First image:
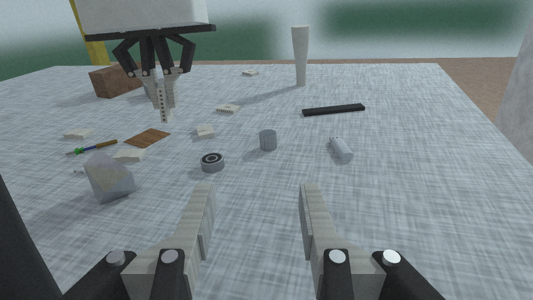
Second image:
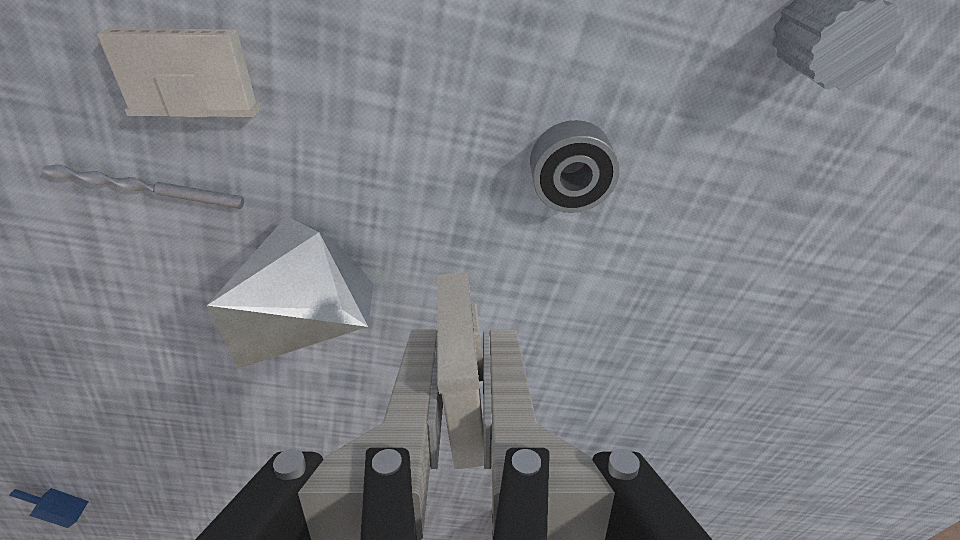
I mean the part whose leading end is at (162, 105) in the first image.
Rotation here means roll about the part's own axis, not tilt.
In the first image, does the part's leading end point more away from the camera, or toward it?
toward
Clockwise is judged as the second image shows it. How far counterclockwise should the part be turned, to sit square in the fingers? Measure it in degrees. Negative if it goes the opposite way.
-4.1
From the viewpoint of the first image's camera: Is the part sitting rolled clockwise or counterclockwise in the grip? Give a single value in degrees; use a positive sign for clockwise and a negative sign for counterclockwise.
4.1
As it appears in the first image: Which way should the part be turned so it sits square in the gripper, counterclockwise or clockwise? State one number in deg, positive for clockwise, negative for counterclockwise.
-4.1
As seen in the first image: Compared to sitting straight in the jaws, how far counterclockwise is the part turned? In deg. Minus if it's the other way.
-4.1
